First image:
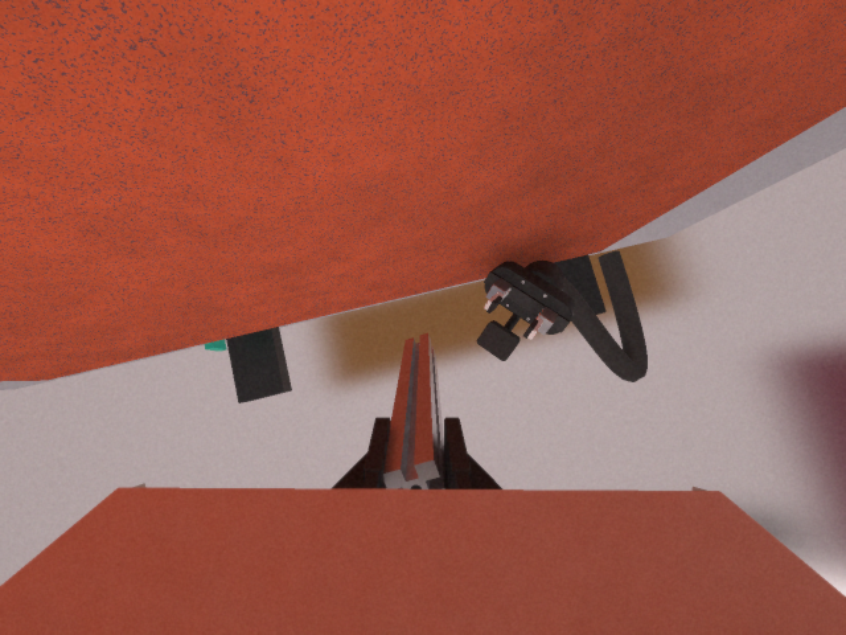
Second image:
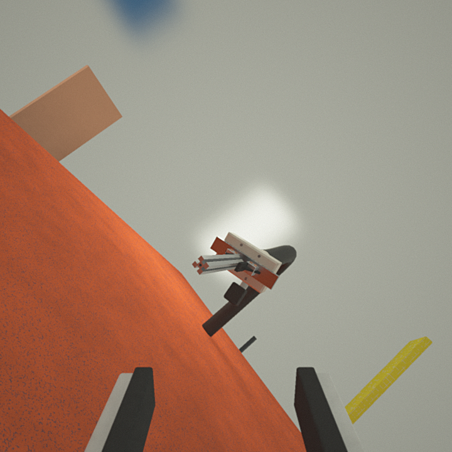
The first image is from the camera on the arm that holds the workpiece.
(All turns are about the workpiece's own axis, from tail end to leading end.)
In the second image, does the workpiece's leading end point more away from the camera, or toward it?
toward
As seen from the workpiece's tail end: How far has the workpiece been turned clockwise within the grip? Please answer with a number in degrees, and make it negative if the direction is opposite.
-19
